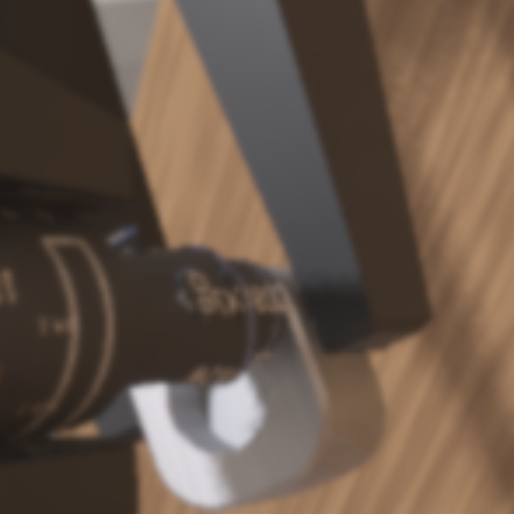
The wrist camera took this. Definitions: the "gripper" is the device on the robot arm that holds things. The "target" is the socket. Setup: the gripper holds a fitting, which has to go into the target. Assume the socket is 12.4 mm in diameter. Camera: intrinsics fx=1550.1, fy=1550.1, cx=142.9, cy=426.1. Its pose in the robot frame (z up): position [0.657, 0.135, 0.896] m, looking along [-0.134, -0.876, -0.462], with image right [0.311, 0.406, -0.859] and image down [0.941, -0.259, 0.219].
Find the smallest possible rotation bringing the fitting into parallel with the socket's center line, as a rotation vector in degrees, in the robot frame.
[-2, -1, 1]
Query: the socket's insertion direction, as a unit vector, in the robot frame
[0.00, -0.53, -0.85]
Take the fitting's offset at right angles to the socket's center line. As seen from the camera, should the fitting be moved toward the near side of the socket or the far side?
far
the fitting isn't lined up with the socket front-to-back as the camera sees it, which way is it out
forward, toward the camera
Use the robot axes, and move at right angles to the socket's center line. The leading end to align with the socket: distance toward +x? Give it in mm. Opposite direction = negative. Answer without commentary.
7.3
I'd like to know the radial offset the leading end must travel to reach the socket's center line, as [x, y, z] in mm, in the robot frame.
[7.3, -5.1, 3.2]
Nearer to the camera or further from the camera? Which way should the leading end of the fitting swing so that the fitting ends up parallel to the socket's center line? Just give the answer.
further
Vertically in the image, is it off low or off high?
High
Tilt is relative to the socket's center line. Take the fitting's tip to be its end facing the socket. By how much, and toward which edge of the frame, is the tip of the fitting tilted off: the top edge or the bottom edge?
2° toward the top edge
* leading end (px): (239, 313)
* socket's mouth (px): (216, 396)
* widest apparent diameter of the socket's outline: 112 px
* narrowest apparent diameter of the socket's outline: 98 px
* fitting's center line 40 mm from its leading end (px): (13, 324)
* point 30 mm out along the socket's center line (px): (64, 406)
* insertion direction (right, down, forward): [0.52, -0.05, 0.85]
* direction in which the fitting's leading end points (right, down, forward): [0.54, -0.08, 0.84]
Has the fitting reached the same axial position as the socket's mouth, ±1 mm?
yes
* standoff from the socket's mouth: 0.4 mm
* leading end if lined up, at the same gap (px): (214, 396)
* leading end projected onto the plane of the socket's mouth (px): (240, 313)
